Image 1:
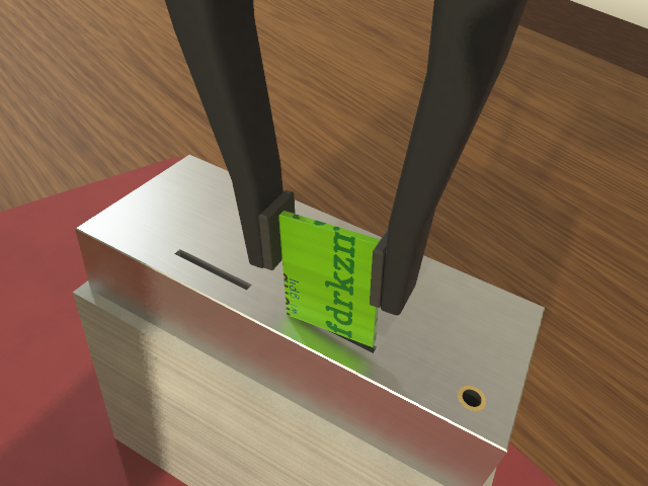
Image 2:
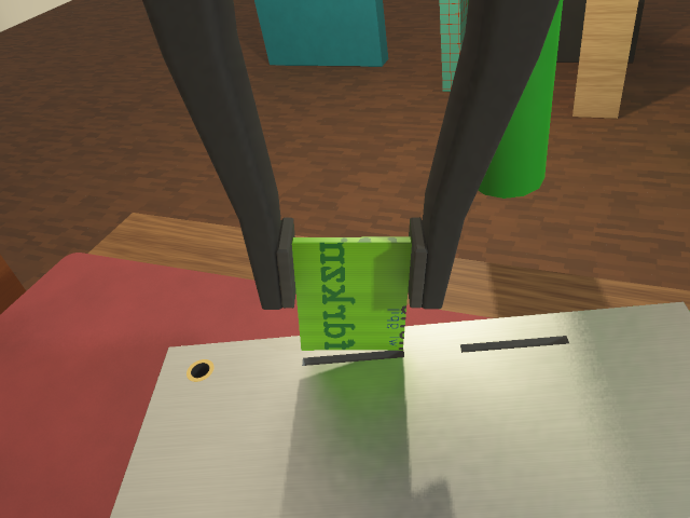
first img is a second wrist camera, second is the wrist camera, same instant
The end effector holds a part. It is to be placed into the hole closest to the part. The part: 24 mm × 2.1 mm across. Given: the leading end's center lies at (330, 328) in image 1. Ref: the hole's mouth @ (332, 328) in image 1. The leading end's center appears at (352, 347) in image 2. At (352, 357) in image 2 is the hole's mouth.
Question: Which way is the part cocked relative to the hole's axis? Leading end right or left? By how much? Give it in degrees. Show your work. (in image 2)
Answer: Leading end at (352, 347)
30 mm back along its center line: (351, 247)
If it were straight, that would be at (331, 250)
The difference has a component of 20.5 px right
At about 4.92 px/mm, that's 20.5 / 4.92 = 4.2 mm
Its upper end leans asin(4.2 / 30) = 8° that way, so its leading end points left
Final answer: 8 degrees left

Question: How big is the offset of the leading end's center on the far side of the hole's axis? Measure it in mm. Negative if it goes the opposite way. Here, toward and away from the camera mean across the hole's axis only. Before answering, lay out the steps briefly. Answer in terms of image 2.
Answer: Image 2: leading end at (352, 347), hole at (352, 357)
Image 1: leading end at (330, 328), hole at (332, 328)
Let g be the gap along the axis, d the offset away from image 2's camera, and s the offset to the right in image 2
s ≈ 0.3 mm
In image 2 it looks 2.3 mm out along the axis: 0.65 g + 0.76 d = 2.3
In image 1 it looks 0.0 mm out along the axis: 0.64 g - 0.76 d + 0.11 s = 0.0
Solving: g = 1.8 mm, d = 1.5 mm
Final answer: 1.5
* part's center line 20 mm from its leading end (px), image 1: (329, 268)
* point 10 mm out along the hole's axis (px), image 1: (337, 302)
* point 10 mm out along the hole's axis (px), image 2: (346, 329)
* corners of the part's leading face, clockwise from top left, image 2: (301, 344), (402, 344), (403, 350), (301, 351)
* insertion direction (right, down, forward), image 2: [0.14, 0.76, 0.63]
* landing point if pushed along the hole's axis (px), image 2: (353, 352)
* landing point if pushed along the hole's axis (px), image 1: (329, 332)

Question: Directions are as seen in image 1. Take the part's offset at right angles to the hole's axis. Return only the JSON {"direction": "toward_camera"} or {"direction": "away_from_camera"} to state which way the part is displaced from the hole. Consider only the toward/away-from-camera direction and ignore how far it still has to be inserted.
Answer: {"direction": "toward_camera"}

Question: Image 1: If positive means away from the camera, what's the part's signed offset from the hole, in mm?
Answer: -1.5 mm
